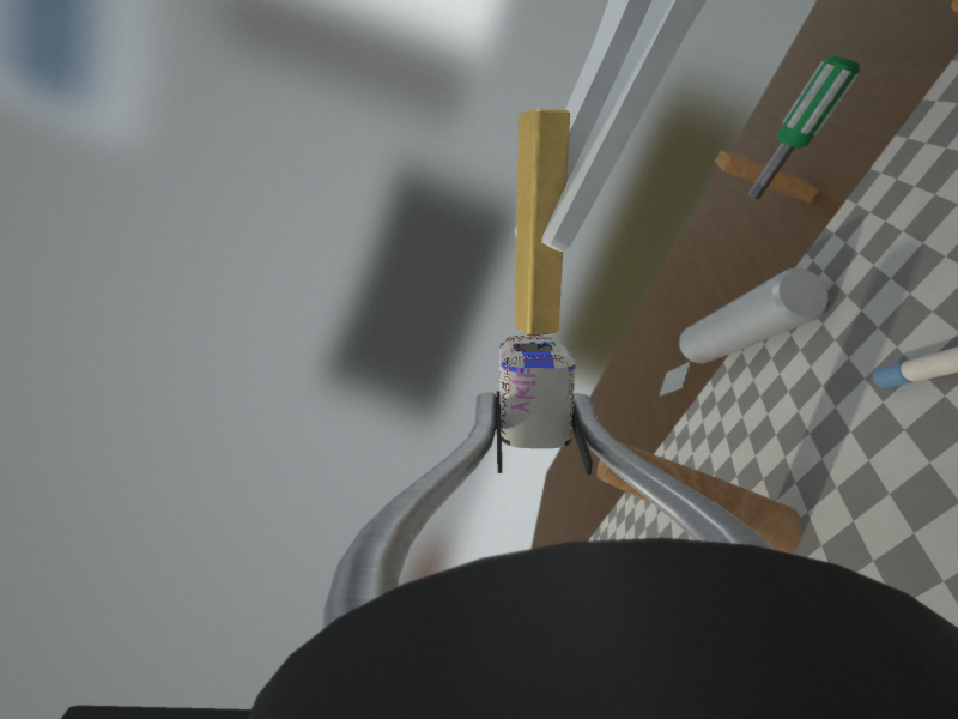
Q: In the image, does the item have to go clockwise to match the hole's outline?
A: Yes.
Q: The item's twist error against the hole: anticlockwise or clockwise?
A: The twist error is anticlockwise.
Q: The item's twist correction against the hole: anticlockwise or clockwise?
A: The twist correction is clockwise.
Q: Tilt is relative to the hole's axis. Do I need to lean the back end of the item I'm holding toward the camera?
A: No.
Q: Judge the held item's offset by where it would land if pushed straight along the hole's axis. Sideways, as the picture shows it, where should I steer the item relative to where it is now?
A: Further left
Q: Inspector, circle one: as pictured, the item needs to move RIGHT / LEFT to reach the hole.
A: Left
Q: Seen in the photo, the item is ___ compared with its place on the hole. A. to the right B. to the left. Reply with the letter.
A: A
